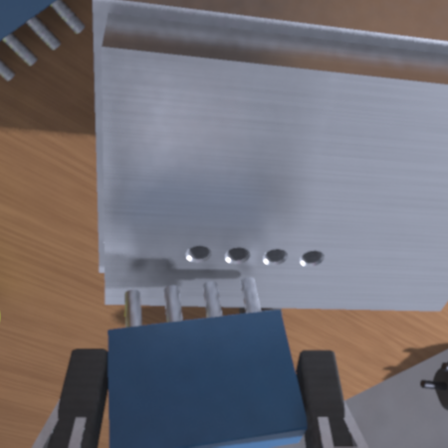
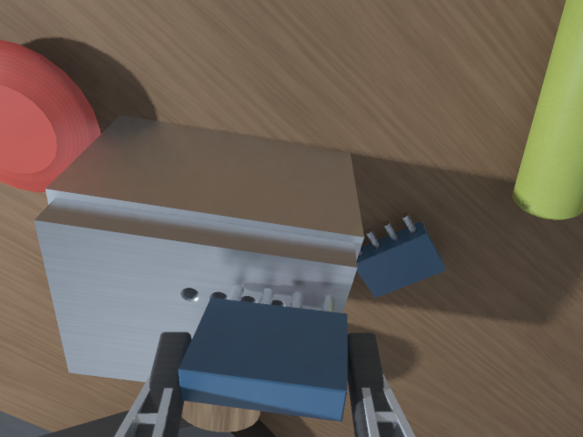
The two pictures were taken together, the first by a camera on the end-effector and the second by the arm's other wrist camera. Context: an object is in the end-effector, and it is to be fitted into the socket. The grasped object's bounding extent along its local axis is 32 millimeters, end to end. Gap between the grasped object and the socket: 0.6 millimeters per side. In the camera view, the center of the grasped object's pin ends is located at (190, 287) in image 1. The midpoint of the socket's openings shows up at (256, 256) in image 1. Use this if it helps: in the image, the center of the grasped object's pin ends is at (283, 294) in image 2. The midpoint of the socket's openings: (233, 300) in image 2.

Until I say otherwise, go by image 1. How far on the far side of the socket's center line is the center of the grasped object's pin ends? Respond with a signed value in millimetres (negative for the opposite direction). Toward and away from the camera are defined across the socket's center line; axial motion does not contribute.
+4.8
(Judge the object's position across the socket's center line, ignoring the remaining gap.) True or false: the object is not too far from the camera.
False
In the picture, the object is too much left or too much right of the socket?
Too much left
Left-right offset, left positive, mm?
14.1 mm
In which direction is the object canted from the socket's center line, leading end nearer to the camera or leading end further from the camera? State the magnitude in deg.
nearer, 7°
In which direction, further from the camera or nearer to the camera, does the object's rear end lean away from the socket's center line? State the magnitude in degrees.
further, 7°
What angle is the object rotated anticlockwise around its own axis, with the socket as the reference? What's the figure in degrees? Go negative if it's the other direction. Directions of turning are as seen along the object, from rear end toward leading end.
+6
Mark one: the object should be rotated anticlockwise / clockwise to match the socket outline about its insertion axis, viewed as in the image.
clockwise
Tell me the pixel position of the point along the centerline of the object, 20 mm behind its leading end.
(202, 380)
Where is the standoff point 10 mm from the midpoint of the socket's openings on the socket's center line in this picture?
(262, 296)
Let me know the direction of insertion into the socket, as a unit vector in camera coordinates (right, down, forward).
[-0.09, -0.70, 0.70]
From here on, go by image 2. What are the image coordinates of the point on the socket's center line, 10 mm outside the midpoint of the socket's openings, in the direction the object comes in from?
(227, 329)
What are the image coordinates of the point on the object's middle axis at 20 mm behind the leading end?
(270, 351)
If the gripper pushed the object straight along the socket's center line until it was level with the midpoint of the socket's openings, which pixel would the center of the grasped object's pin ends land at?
(283, 287)
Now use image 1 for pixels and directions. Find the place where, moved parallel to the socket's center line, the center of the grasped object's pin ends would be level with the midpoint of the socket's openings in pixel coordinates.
(190, 277)
